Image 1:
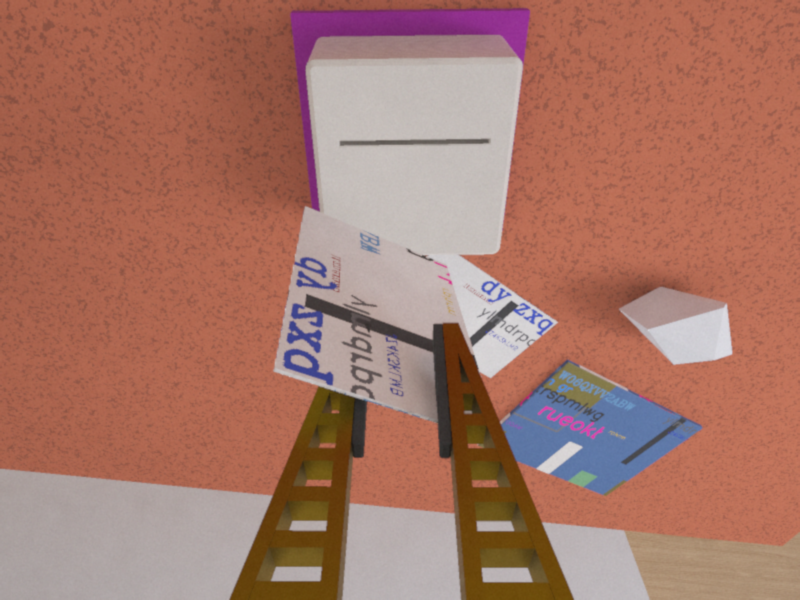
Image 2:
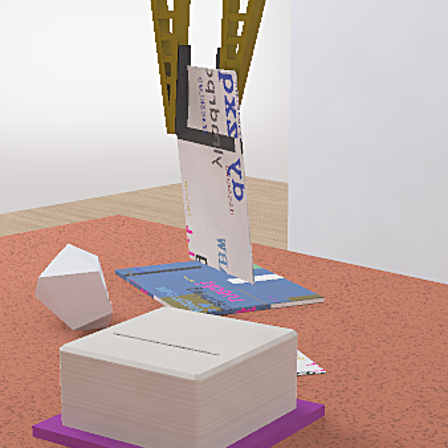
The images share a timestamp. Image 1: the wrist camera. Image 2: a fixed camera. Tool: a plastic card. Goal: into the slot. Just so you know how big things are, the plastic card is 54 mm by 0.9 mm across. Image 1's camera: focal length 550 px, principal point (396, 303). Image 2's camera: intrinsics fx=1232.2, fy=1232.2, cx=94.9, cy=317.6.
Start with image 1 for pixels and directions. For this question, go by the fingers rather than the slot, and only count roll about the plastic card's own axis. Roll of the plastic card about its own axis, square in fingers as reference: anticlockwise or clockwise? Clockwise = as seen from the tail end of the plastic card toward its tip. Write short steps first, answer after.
Across its tip, its midline runs from (308, 208) to (442, 263)
Square in the fingers, that would run from (303, 239) to (451, 234)
So it's rolled about 26° clockwise
=> clockwise
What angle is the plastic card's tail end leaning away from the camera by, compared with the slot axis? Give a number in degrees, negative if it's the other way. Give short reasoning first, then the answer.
If it were straight, the plastic card would be seen about 31° from end-on
It's seen about 25° from end-on
Its tail end leans 31 - 25 = 6° nearer to the camera, so its tip points further from the camera
=> -6
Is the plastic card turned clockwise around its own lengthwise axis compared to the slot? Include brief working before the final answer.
Across its tip, its midline runs from (308, 208) to (442, 263)
Matched to the slot, that would run from (304, 240) to (451, 234)
So it's rolled about 27° clockwise
=> yes
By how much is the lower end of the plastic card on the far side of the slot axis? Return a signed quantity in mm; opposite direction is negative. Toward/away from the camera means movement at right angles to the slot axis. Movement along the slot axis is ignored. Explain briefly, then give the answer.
Image 1: tip at (378, 237), slot at (414, 142)
Image 2: tip at (220, 270), slot at (164, 343)
Let g be the gap along the axis, d the offset away from image 1's camera, and s the offset to the right in image 1
s ≈ -14.6 mm
In image 1 it looks 29.6 mm out along the axis: 0.37 g + 0.93 d + 0.09 s = 29.6
In image 2 it looks 30.8 mm out along the axis: 0.95 g + 0.25 d + 0.17 s = 30.8
Solving: g = 29.4 mm, d = 21.6 mm
=> 21.6
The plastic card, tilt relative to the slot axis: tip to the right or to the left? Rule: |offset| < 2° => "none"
left
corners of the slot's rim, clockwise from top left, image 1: (340, 141), (488, 139), (488, 144), (340, 146)
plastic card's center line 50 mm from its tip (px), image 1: (385, 316)
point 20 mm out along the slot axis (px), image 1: (417, 165)
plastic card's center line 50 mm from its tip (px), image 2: (209, 154)
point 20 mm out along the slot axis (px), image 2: (163, 298)
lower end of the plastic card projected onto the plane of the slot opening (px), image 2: (220, 336)
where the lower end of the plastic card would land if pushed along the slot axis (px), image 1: (378, 198)
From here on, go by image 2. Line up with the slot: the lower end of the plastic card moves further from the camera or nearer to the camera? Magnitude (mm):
nearer, 10.5 mm
